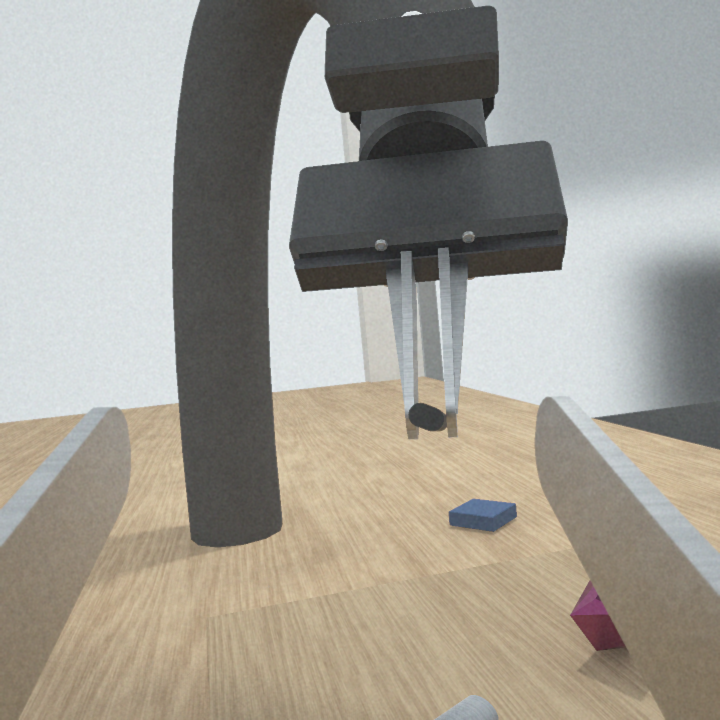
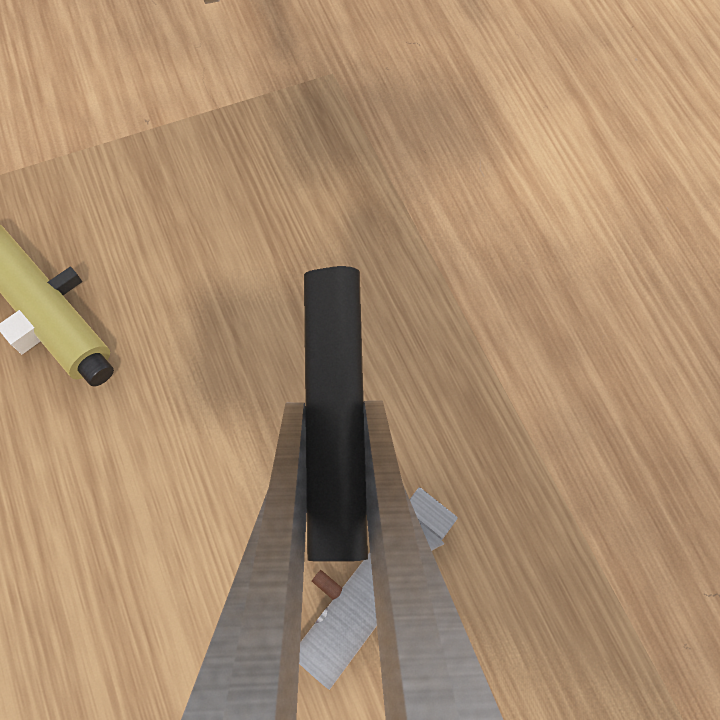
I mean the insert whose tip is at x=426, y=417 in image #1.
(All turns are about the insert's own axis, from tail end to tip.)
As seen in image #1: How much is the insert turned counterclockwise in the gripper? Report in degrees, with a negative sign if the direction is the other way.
-23.9

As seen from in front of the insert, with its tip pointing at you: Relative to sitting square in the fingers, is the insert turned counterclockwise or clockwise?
Clockwise

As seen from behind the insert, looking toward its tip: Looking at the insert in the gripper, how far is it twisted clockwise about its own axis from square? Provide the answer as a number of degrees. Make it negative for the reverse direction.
-23.9
